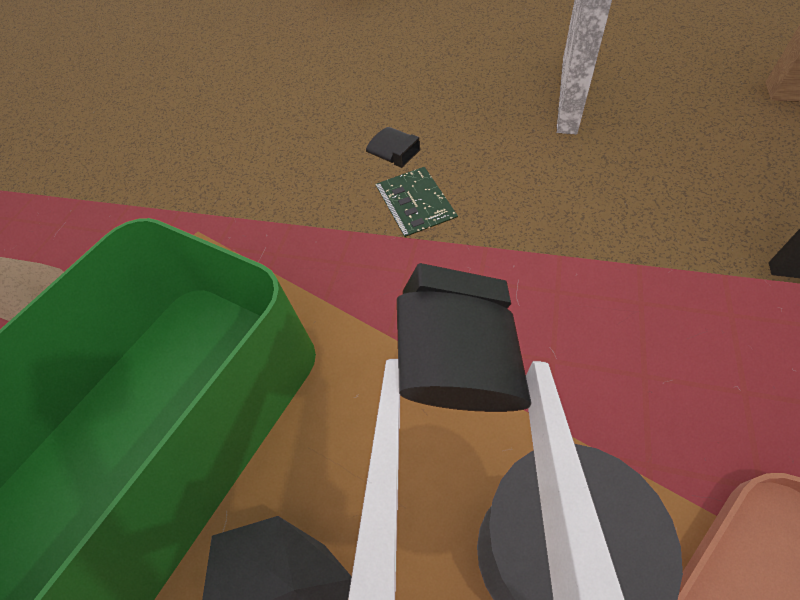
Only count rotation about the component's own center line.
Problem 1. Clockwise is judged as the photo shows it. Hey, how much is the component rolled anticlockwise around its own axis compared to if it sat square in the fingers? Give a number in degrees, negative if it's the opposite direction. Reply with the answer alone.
-19.0
